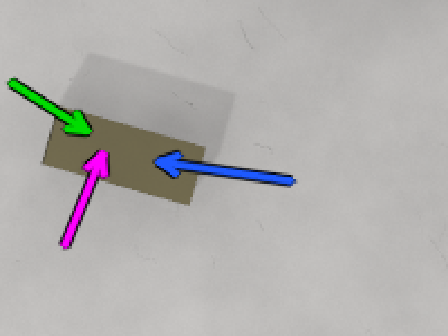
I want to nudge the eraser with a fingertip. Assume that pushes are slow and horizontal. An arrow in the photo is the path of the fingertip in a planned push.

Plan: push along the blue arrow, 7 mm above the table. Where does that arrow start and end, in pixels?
From [290, 181] to [159, 161]

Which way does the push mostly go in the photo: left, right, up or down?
left

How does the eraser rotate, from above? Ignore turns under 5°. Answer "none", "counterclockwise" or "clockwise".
none
